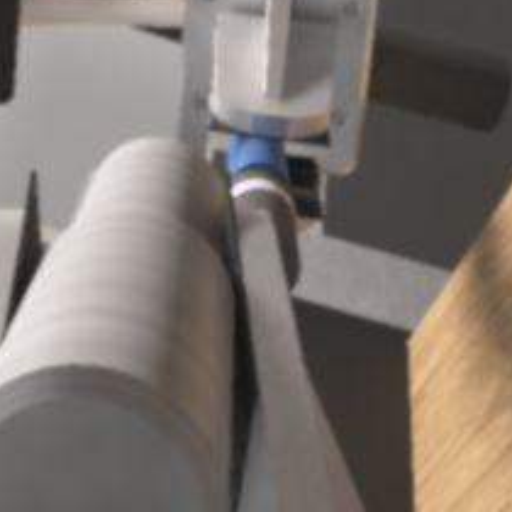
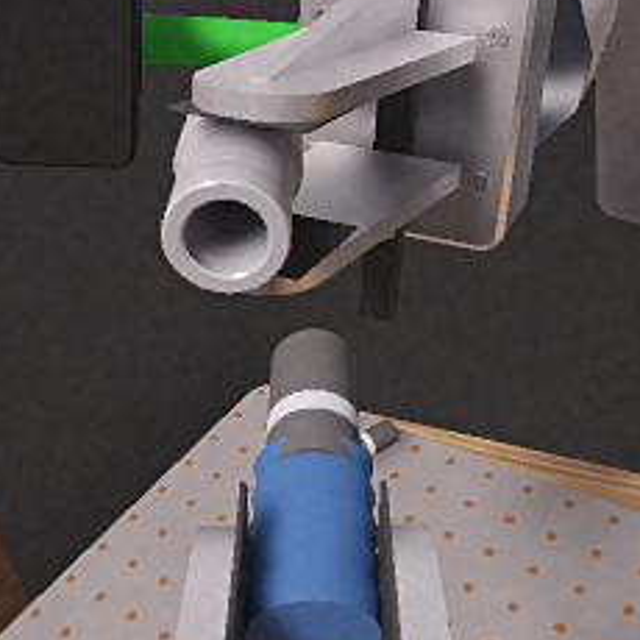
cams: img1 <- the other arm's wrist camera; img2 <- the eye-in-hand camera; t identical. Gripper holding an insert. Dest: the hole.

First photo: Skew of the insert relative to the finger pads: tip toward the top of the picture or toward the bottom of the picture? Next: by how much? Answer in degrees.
0 degrees
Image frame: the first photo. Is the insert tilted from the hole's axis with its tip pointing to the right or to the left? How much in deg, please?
0 degrees
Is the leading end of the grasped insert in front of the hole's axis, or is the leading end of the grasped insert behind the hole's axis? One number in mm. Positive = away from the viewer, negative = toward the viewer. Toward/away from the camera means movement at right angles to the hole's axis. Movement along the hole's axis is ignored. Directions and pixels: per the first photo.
+12.8
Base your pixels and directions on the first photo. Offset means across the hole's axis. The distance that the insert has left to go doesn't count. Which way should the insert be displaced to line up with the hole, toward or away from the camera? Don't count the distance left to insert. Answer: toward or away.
toward
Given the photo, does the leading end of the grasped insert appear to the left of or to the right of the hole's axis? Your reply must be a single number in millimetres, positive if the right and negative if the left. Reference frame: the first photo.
+15.5
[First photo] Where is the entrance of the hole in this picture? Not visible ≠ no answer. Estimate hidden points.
(158, 201)
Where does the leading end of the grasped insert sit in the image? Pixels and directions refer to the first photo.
(260, 268)
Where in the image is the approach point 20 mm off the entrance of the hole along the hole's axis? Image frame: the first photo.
(172, 145)
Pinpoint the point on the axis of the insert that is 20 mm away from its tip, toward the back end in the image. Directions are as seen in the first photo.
(258, 206)
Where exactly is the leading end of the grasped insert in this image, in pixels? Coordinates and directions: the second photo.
(313, 361)
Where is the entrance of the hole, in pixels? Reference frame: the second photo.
(226, 239)
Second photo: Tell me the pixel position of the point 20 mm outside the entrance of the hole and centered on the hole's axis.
(212, 317)
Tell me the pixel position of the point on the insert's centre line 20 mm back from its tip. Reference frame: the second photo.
(313, 458)
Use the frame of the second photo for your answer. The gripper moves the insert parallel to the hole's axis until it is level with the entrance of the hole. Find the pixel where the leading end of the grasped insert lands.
(313, 328)
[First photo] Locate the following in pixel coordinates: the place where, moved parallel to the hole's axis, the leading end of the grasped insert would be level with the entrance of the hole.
(261, 301)
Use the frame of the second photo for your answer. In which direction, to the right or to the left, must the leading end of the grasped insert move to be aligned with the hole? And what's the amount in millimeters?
14.1 mm left
